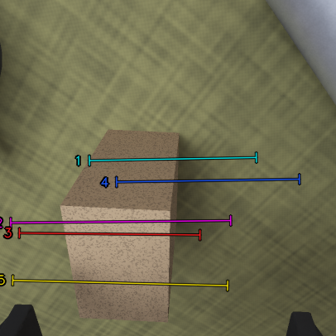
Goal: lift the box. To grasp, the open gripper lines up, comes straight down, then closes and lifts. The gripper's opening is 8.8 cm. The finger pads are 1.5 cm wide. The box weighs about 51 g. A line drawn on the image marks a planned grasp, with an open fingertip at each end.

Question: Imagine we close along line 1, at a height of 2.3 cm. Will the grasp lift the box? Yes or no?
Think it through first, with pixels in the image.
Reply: Open fingertips: (89, 160) and (256, 157)
Way in: clear.
The fingers overlap it by 5.5 cm from their tips.
Width at the pads: 4.4 cm
Once gripped, the pads press on it about 10° from head-on.
Weight: about 51 g
Center of mass: (134, 215), 2.7 cm horizontally from the middle of where it's gripped
The pads can hold that.
Answer: Yes
